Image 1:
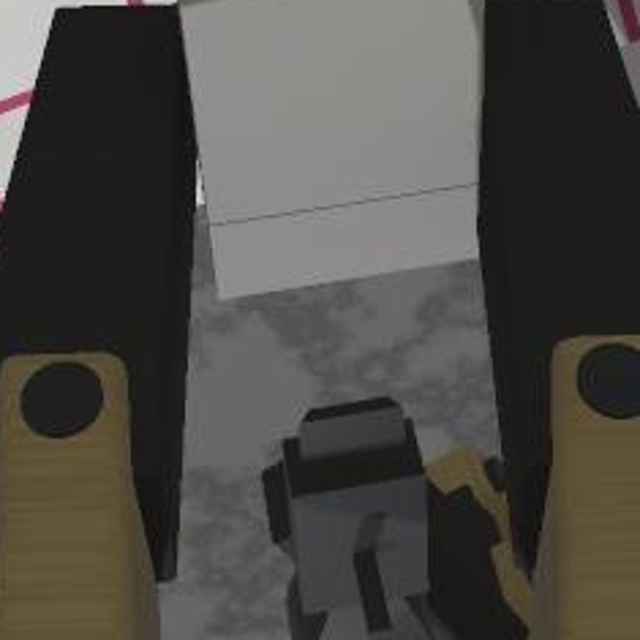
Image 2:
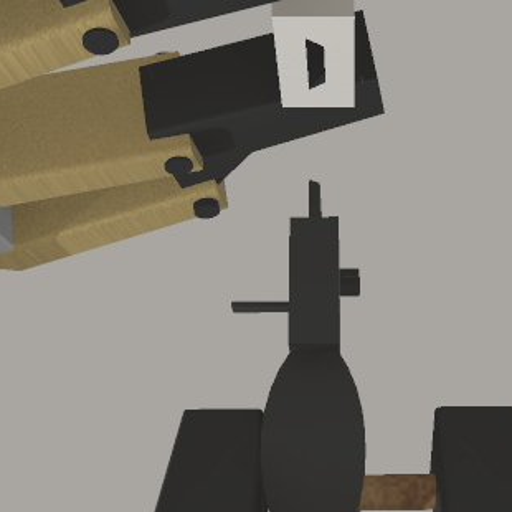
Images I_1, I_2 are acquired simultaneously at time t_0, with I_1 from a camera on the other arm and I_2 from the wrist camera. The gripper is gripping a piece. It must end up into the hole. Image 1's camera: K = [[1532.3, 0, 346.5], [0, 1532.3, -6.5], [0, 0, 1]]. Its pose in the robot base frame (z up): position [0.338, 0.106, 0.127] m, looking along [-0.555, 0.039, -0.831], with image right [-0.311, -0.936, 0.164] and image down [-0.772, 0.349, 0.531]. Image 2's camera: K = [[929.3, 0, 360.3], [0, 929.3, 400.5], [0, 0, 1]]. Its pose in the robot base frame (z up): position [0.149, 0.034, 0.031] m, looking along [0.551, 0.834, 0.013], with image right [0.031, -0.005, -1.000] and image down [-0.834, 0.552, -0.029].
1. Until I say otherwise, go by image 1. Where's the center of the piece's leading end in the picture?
(349, 408)
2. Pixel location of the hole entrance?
(338, 227)
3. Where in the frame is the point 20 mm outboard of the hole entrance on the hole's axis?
(349, 401)
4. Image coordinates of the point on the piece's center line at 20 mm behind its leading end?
(358, 552)
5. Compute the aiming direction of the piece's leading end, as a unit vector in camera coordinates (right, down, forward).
[-0.04, -0.81, -0.58]
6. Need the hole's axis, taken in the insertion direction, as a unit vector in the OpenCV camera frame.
[-0.04, -0.81, -0.58]
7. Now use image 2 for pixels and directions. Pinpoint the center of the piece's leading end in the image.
(315, 196)
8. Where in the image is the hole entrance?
(316, 65)
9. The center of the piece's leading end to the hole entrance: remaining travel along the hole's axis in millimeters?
20.9 mm
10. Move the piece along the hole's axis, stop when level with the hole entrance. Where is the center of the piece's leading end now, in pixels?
(316, 65)
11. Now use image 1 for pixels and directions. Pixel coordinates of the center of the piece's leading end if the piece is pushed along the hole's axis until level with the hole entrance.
(338, 227)
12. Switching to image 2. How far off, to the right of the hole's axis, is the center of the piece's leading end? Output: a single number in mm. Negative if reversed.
0.0
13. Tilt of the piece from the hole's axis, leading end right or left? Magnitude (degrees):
0°
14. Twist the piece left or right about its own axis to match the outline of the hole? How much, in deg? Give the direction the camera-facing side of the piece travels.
0°
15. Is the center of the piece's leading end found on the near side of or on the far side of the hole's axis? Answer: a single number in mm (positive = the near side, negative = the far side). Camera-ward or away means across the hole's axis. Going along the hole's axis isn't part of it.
0.0
